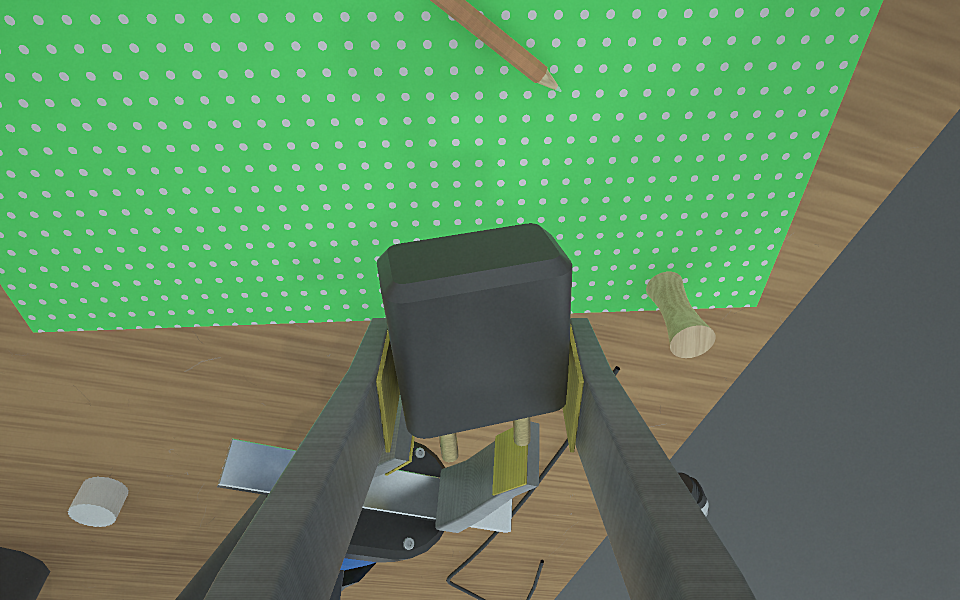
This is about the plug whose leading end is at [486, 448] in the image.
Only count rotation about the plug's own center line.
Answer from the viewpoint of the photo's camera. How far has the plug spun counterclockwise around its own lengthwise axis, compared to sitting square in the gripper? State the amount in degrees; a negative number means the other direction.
13
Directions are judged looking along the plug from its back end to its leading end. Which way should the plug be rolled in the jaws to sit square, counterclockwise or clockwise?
Clockwise
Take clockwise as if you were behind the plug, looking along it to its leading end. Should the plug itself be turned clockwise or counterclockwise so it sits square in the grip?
Clockwise
